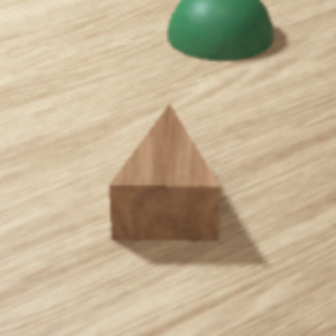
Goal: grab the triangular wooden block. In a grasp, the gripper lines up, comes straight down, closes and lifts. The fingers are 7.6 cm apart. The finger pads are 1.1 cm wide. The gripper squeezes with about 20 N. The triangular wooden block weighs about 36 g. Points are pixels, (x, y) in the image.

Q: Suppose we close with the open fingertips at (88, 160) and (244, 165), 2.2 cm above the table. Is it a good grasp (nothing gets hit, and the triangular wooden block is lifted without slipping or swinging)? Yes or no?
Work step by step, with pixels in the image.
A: Way in: clear.
The fingers overlap it by 0.9 cm from their tips.
Width at the pads: 3.2 cm
Once gripped, the pads press on it about 20° from head-on.
Weight: about 36 g
Center of mass: (166, 183), 0.7 cm horizontally from the middle of where it's gripped
The pads can hold that.
Answer: Yes
